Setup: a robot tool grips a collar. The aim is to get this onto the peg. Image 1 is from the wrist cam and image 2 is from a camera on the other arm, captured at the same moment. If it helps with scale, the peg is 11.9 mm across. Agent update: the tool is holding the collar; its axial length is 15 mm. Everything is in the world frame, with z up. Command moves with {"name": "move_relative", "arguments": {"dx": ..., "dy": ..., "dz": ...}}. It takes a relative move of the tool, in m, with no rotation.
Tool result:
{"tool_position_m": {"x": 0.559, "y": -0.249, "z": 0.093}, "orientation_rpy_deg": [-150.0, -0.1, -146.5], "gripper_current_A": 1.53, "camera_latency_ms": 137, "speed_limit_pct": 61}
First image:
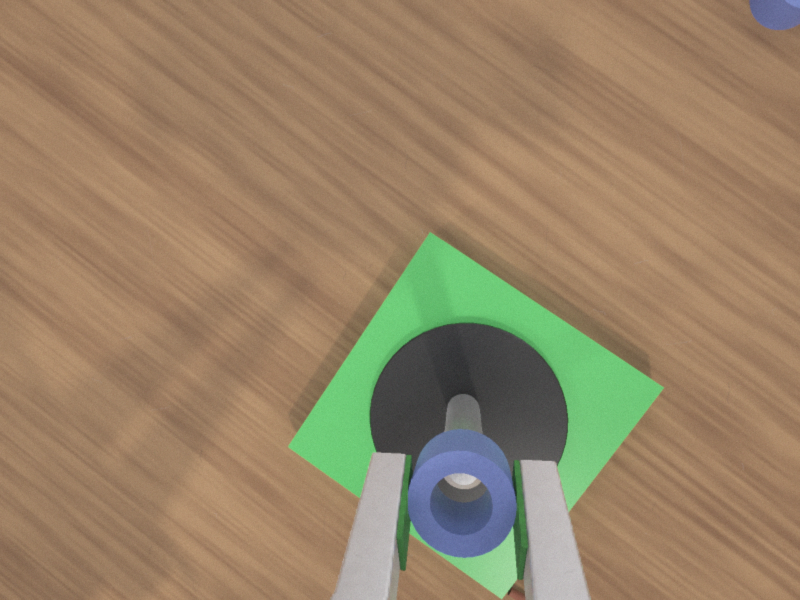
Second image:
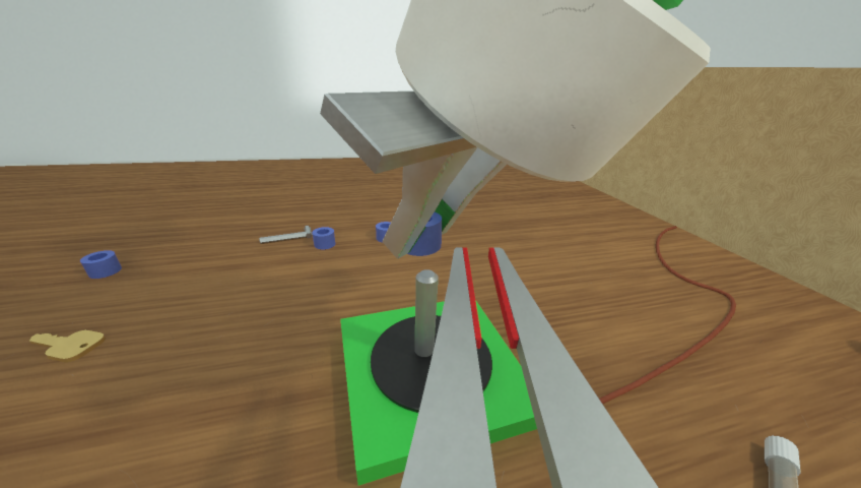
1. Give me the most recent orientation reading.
[-150.0, -0.1, -146.5]
